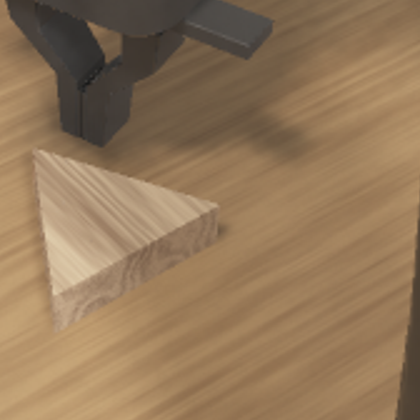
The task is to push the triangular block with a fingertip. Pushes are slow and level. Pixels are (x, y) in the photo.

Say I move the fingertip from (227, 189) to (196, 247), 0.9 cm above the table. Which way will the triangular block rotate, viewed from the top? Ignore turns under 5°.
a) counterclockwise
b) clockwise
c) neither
b
